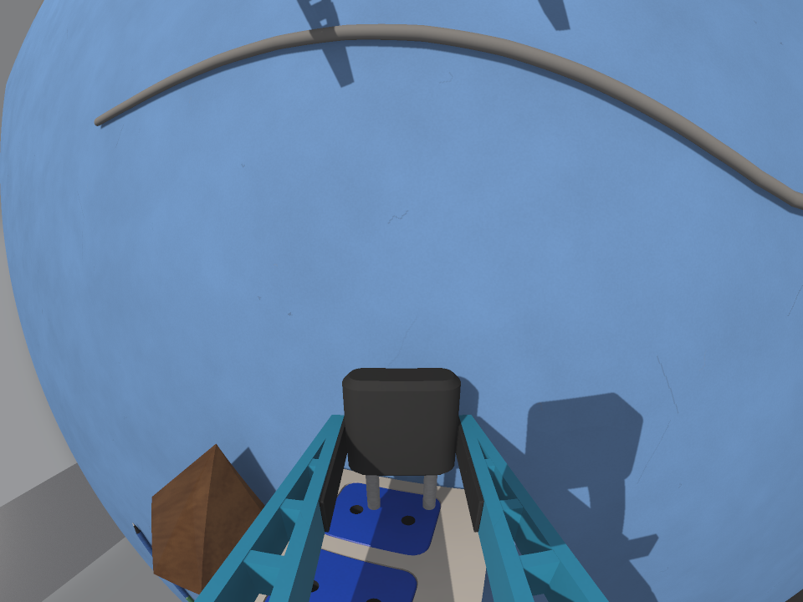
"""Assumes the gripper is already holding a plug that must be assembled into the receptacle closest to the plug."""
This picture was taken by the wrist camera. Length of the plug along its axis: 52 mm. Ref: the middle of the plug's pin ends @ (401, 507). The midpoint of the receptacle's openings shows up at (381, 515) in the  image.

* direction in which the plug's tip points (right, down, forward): [0.00, 0.98, 0.19]
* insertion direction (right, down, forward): [0.00, 0.98, 0.19]

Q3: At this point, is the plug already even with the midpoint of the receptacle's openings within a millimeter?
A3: no
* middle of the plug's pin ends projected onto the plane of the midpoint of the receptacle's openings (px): (401, 513)
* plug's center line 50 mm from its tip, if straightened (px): (401, 379)

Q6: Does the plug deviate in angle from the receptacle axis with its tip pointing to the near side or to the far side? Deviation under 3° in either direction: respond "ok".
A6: ok

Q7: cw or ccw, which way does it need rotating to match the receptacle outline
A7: cw

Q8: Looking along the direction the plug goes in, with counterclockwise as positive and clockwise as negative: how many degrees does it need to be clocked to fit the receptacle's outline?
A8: -15.5°

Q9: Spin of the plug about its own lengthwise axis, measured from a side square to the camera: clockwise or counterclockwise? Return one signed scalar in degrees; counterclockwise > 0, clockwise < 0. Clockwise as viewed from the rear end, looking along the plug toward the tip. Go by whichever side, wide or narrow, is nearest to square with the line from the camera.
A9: 0.0

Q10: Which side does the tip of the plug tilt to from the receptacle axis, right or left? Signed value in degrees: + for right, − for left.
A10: 0.0

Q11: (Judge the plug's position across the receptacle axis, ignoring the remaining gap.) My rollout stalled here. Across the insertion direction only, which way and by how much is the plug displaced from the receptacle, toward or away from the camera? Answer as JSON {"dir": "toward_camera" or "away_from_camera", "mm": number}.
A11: {"dir": "away_from_camera", "mm": 0.9}
